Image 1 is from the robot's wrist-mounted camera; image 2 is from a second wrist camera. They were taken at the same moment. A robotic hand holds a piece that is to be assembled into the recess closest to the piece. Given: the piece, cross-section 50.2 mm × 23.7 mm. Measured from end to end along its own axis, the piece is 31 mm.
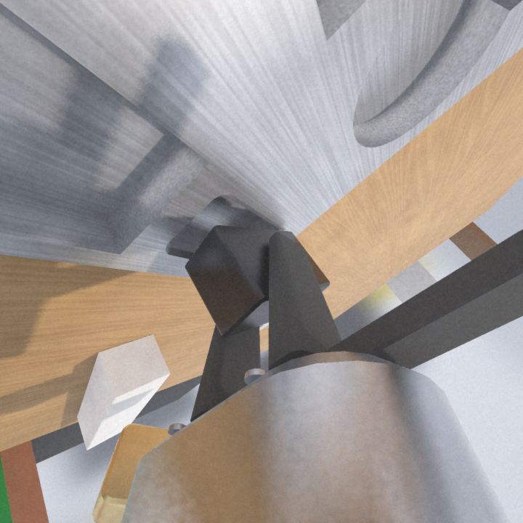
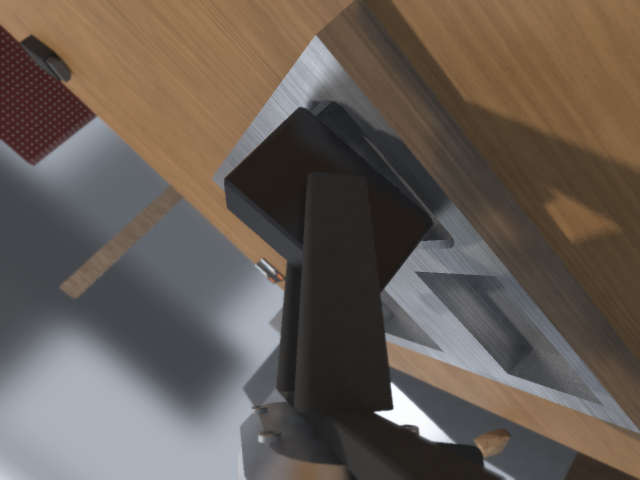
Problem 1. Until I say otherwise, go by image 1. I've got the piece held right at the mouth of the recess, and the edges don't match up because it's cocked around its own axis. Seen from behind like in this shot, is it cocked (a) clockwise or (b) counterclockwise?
b
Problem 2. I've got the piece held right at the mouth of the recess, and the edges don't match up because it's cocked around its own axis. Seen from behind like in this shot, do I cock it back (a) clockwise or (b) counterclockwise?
a
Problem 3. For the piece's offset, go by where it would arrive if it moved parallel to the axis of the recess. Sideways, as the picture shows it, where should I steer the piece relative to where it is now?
Further left
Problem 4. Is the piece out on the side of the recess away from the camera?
Yes
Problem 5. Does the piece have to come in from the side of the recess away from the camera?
Yes
